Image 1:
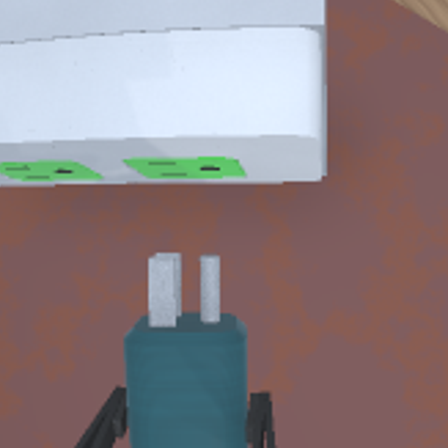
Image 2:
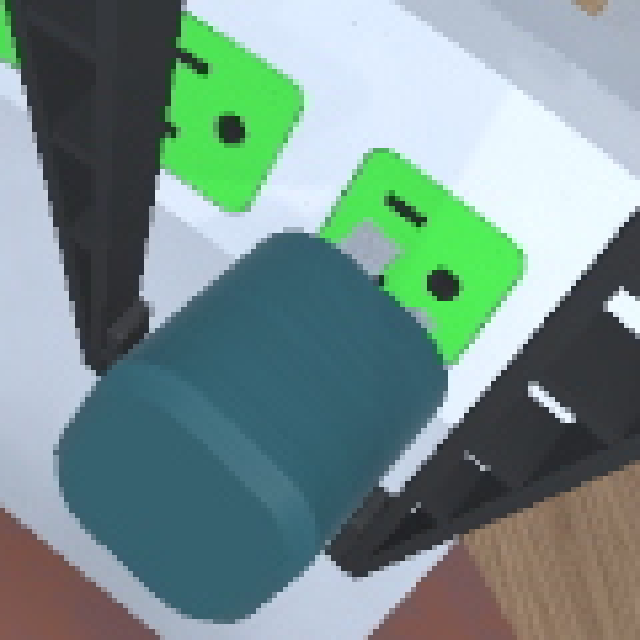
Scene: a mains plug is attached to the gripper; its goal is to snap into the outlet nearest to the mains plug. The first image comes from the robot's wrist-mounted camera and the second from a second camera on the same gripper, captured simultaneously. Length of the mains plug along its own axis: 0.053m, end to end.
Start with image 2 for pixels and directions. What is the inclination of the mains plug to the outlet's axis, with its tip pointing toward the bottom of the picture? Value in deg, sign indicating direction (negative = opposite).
-8
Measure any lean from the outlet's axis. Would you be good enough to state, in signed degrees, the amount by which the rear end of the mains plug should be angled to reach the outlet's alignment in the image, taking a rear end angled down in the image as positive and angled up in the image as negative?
-8°
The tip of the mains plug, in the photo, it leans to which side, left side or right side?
right
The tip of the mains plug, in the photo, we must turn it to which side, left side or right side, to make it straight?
left
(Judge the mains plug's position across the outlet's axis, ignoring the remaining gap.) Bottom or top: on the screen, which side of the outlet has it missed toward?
top
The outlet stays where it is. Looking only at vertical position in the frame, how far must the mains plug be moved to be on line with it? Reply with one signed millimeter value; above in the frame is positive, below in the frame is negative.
-5 mm
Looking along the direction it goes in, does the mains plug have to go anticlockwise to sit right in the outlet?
Yes
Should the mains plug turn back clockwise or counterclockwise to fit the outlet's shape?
counterclockwise
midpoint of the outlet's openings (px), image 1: [187, 169]
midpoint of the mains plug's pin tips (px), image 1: [185, 255]
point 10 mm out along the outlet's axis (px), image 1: [185, 207]
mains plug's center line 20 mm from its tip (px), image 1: [187, 335]
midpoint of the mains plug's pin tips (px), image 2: [387, 289]
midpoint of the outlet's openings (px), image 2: [412, 261]
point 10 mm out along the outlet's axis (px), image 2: [388, 283]
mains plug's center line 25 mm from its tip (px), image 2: [295, 382]
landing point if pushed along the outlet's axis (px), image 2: [442, 238]
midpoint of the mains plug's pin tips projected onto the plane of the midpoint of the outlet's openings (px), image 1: [188, 163]
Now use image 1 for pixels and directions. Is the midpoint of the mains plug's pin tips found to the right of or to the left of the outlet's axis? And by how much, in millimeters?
0 mm
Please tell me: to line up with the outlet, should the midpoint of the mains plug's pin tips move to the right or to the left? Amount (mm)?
0 mm
